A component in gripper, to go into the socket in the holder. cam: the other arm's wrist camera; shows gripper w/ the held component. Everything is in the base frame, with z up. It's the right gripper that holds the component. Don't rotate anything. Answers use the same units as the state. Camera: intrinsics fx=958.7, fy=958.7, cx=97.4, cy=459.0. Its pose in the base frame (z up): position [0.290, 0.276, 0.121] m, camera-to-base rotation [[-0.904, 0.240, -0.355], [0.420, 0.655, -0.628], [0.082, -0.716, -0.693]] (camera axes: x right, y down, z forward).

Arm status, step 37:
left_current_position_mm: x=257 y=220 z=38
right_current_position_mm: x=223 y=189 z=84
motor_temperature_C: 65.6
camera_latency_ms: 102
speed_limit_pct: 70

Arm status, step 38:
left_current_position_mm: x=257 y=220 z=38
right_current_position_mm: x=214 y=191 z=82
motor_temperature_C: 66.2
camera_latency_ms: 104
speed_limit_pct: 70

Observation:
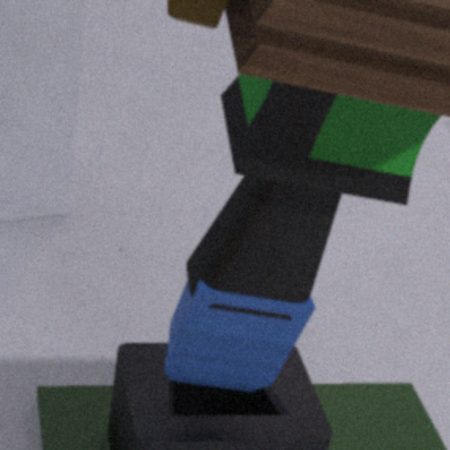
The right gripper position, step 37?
x=223 y=189 z=84
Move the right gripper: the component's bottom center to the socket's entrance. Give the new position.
x=210 y=191 z=76
